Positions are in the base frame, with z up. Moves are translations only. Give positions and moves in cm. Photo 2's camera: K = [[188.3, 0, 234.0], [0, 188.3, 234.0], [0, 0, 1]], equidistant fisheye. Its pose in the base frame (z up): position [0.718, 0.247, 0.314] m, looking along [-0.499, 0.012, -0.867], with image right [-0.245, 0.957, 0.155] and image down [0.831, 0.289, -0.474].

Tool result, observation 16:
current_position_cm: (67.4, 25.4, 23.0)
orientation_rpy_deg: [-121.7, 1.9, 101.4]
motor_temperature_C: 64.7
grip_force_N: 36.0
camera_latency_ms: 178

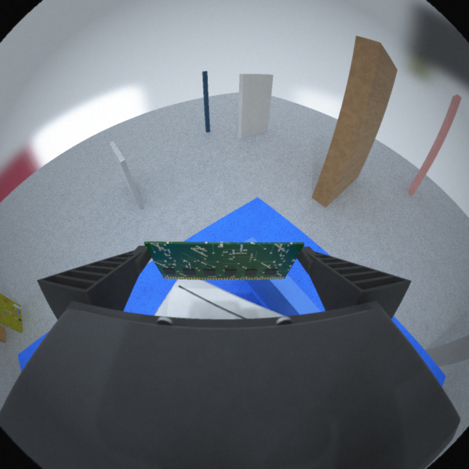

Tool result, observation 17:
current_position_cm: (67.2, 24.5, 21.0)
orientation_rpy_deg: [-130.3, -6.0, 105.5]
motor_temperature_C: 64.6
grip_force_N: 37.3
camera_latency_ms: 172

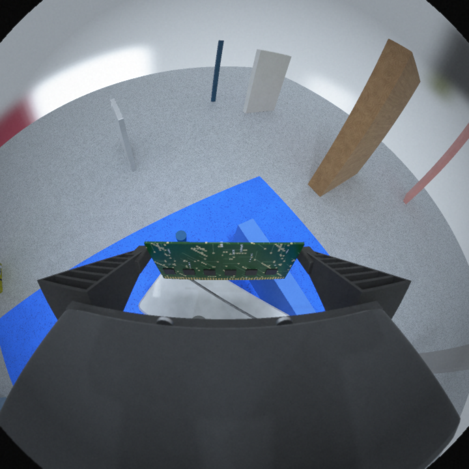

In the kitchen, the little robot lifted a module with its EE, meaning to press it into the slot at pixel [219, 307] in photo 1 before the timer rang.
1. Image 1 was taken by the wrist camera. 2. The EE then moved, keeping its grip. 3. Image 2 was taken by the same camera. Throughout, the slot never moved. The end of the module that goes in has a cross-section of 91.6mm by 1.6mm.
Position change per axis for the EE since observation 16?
(-0.2, -0.9, -2.0)

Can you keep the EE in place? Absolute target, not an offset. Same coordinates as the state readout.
(67.2, 24.5, 21.0)
